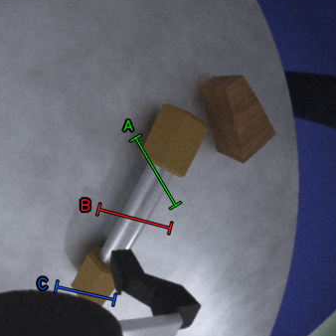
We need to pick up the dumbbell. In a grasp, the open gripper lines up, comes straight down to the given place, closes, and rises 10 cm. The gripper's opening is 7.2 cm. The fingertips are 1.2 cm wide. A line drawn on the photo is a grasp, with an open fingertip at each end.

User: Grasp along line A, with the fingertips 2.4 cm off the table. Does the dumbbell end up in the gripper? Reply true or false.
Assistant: false
